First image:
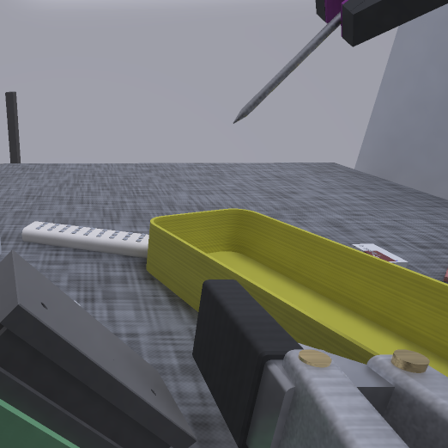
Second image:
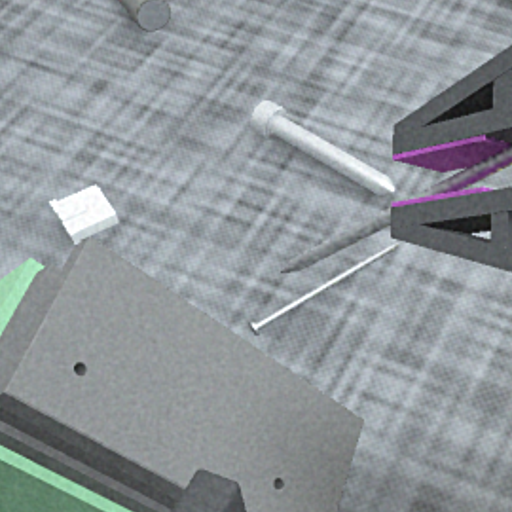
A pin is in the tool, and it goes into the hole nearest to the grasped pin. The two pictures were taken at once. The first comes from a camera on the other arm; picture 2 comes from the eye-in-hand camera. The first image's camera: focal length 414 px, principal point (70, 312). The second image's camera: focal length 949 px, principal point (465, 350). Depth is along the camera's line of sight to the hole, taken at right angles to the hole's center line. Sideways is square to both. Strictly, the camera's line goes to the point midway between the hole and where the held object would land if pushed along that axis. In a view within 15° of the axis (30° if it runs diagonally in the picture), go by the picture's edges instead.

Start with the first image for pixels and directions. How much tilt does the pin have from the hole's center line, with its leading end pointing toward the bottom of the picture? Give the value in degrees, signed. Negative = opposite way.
0

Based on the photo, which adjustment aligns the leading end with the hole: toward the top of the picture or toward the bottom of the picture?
Up

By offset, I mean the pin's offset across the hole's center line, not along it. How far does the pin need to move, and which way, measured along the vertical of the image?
0.7 mm toward the top

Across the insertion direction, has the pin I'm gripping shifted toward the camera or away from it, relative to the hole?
It has shifted toward the camera.

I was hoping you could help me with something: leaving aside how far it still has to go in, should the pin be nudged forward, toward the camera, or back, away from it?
back

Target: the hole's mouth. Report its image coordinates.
(44, 305)

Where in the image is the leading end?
(233, 123)

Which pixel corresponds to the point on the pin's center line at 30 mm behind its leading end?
(335, 23)

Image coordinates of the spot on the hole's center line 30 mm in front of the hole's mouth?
(118, 232)

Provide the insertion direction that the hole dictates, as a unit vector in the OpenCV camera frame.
[-0.70, 0.67, 0.24]

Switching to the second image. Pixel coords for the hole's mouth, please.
(80, 369)

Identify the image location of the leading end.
(281, 272)

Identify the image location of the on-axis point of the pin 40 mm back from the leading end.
(465, 178)

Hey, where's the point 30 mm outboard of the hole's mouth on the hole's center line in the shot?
(156, 330)

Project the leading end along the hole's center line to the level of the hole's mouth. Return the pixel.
(78, 375)

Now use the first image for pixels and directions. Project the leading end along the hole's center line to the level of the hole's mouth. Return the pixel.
(45, 308)

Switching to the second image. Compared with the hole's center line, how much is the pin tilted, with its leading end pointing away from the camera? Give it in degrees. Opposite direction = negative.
0
